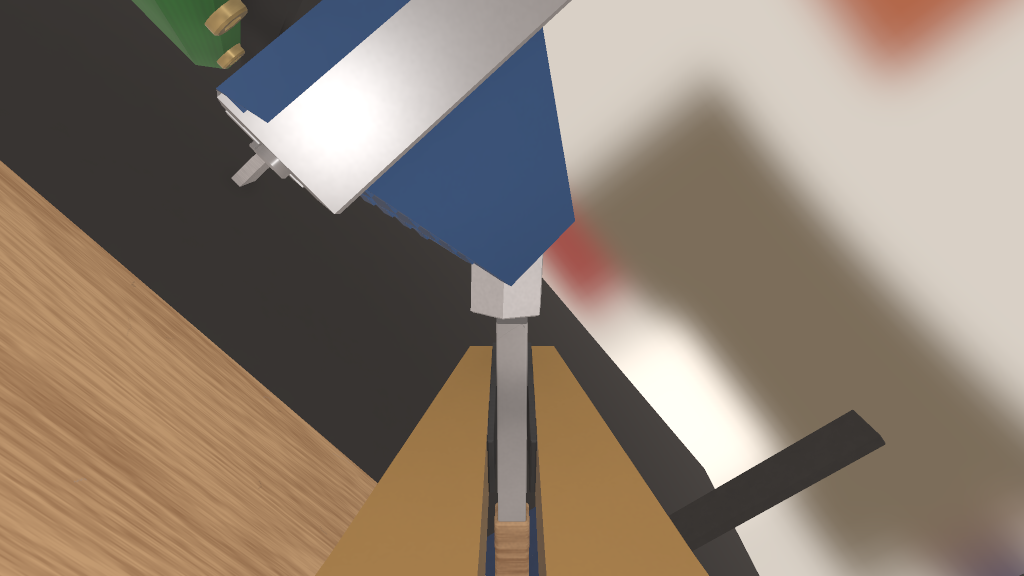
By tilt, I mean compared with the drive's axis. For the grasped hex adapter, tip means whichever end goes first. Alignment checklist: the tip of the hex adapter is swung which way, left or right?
left
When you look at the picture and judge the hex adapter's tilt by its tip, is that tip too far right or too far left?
The tip is too far left.
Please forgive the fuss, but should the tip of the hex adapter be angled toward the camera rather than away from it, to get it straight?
No
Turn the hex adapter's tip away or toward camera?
away
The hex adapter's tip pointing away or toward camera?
toward
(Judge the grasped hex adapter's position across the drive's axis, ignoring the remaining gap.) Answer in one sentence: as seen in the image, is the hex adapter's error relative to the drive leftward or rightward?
Its error is leftward.
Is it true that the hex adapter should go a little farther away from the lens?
Yes
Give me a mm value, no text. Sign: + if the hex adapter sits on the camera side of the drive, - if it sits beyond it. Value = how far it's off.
1.3
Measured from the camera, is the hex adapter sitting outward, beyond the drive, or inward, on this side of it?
Inward
